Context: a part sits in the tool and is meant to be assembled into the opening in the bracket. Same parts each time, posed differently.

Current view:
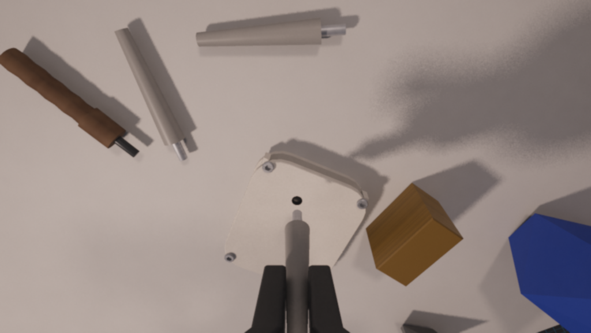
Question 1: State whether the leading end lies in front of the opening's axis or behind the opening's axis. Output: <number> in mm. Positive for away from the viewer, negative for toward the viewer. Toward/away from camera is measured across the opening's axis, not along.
-5.3

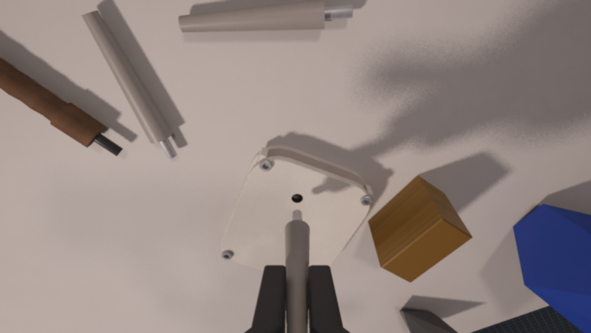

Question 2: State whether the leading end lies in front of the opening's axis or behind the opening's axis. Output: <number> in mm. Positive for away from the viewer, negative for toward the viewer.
0.0

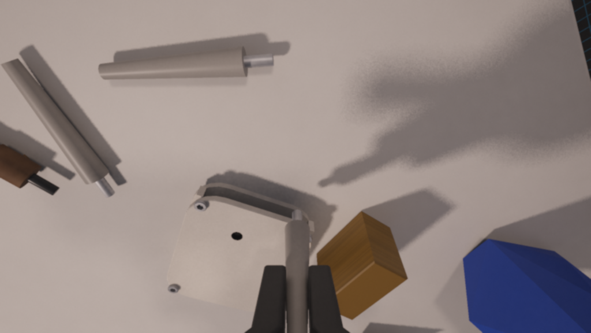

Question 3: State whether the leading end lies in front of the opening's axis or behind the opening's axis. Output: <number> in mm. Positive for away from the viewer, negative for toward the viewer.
-19.0

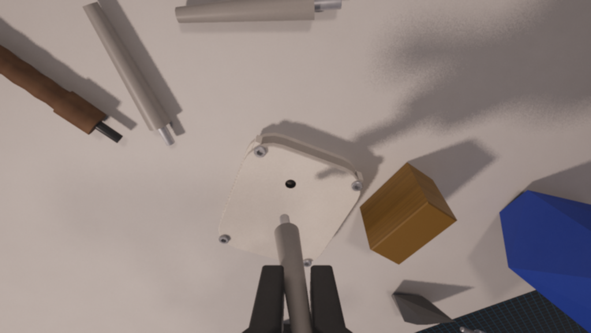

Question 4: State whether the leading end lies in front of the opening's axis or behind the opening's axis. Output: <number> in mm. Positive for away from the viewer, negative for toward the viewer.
+4.0
